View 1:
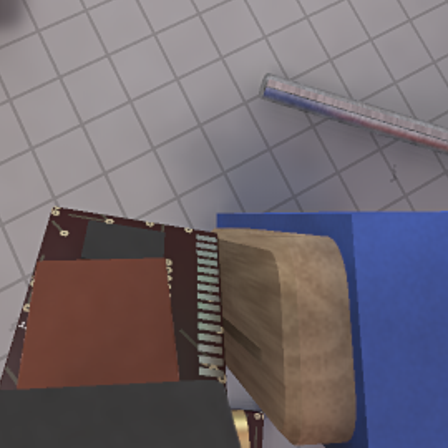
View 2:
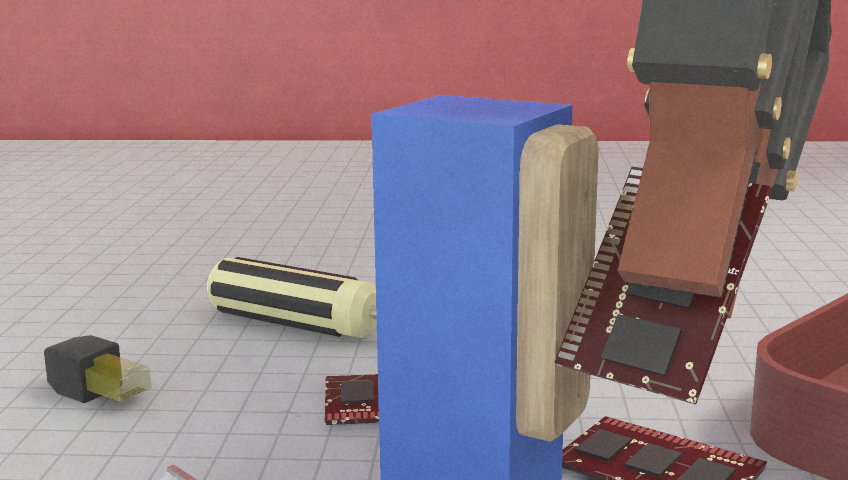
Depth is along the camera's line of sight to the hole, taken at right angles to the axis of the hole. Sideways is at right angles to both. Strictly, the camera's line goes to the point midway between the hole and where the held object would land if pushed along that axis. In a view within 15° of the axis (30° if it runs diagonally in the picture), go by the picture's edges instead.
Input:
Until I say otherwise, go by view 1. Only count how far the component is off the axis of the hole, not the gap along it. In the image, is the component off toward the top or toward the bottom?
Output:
Bottom
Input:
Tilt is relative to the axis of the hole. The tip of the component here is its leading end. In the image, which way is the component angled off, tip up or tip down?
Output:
Tip down
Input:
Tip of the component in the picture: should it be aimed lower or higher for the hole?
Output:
higher
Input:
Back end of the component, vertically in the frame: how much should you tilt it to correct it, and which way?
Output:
10°, down
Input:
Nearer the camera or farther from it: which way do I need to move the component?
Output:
Farther from it.
